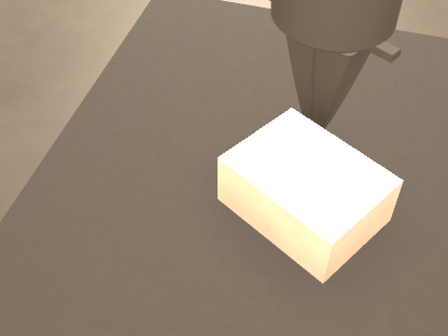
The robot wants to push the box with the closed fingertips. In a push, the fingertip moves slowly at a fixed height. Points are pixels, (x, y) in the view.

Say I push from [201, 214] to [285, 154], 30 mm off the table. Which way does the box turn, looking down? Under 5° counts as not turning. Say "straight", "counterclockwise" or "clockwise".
clockwise

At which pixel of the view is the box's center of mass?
[306, 190]

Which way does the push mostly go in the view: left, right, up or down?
right
